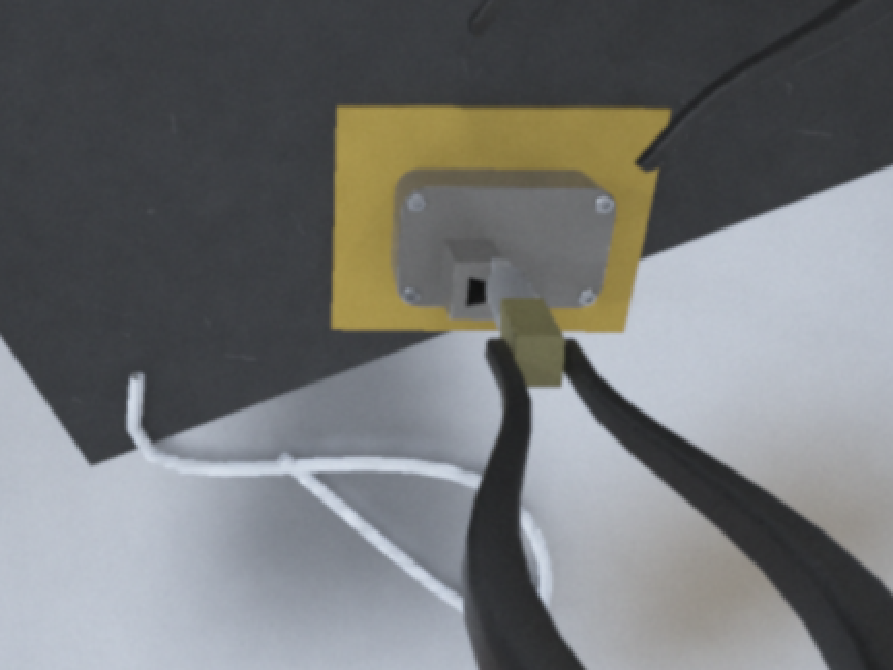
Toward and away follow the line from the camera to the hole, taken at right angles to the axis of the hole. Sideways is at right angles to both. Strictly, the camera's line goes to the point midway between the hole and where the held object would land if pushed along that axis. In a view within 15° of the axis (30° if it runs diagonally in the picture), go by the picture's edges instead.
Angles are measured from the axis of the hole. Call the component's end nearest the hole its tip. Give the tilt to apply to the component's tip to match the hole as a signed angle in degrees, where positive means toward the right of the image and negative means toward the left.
-2°
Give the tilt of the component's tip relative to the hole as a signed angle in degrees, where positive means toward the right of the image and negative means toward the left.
+2°
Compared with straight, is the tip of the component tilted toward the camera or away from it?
The tip is tilted 8° away from the camera.
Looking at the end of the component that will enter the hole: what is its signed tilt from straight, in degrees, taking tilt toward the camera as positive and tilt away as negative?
-8°
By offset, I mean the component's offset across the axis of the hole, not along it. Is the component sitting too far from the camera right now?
No
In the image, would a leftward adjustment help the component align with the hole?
Yes
